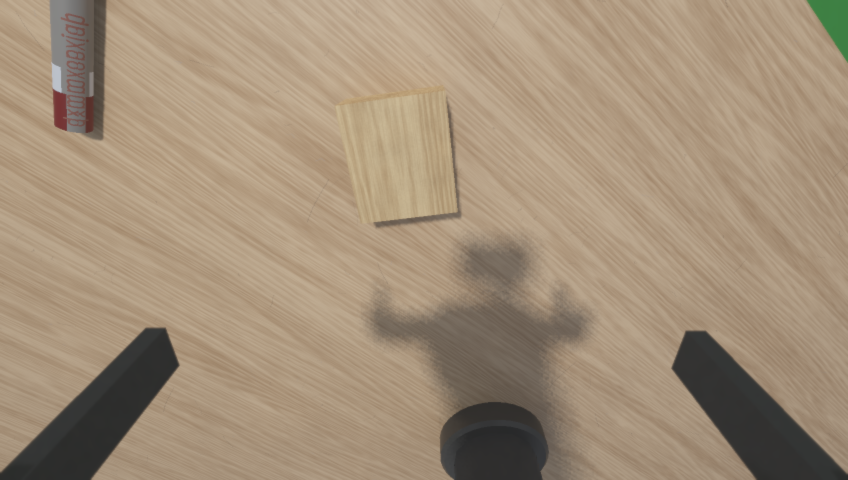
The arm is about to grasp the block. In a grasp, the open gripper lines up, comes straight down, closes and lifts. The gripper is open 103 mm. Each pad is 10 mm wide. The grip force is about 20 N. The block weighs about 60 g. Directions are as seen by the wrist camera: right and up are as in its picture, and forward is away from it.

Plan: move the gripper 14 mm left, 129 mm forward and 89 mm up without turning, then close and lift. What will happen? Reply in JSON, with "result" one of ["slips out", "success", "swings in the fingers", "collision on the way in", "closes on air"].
{"result": "success"}

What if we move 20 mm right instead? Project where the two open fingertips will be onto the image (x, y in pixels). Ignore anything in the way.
(273, 345) and (776, 348)

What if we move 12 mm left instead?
(114, 345) and (616, 348)
